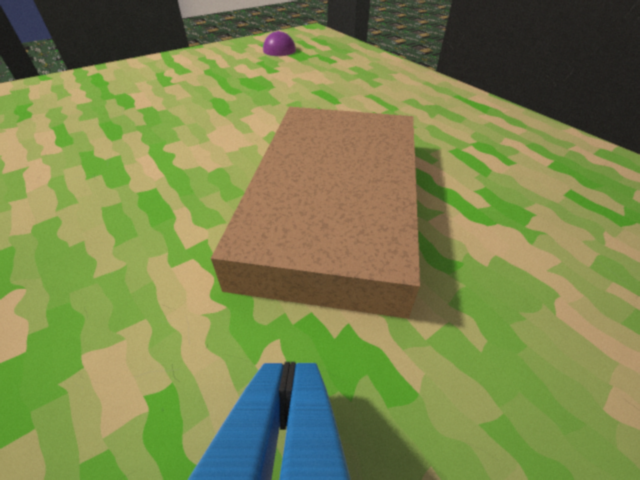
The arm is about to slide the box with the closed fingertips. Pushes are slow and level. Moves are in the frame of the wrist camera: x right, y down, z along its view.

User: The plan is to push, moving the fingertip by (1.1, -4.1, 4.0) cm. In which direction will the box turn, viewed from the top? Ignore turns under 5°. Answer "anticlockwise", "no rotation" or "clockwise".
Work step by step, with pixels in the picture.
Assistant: The push goes from (290, 378) to (321, 255).
In the picture, it goes mostly up.
The center of mass is at (335, 188).
The push's line passes through the center of mass.
Pushing up, through the center of mass, slides it with almost no turn.
Answer: no rotation

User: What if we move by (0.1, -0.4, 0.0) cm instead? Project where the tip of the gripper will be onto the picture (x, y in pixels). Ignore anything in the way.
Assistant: (294, 365)
